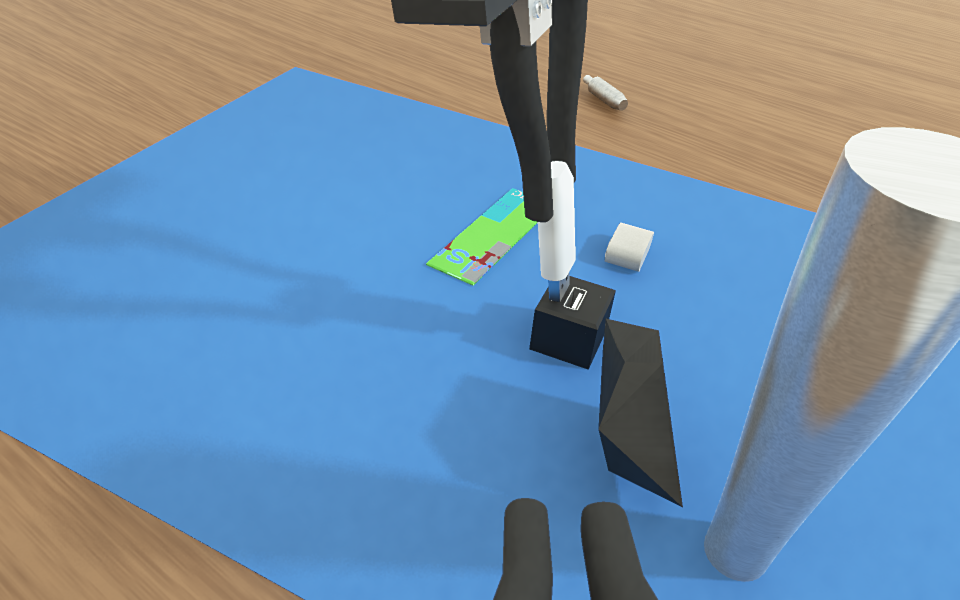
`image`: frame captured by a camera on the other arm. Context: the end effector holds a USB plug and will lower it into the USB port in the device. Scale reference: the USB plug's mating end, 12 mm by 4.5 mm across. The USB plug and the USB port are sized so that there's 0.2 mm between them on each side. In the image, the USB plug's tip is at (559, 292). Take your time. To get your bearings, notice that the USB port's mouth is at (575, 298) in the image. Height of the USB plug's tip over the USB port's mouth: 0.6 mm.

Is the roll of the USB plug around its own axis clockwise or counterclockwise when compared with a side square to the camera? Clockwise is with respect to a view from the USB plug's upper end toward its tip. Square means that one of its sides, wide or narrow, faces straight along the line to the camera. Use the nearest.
Clockwise

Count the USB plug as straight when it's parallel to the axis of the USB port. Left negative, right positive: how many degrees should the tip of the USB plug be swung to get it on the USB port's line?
-9°

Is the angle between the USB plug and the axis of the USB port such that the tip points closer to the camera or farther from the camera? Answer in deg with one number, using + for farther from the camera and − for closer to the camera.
-1

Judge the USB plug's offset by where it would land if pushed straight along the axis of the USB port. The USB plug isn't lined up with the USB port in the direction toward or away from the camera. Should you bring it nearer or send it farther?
Nearer

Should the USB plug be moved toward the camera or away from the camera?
toward the camera

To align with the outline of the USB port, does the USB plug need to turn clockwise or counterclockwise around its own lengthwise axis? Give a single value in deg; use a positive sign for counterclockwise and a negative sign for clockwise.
0

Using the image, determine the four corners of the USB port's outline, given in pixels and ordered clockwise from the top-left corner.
(574, 287), (586, 291), (576, 310), (564, 306)

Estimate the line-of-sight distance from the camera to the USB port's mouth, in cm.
28.1 cm

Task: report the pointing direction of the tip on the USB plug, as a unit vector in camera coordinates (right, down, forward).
[0.10, 0.78, 0.61]

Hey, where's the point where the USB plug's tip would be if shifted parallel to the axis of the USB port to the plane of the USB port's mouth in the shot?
(559, 293)

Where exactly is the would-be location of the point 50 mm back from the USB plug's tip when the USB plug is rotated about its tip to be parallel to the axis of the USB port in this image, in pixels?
(577, 182)
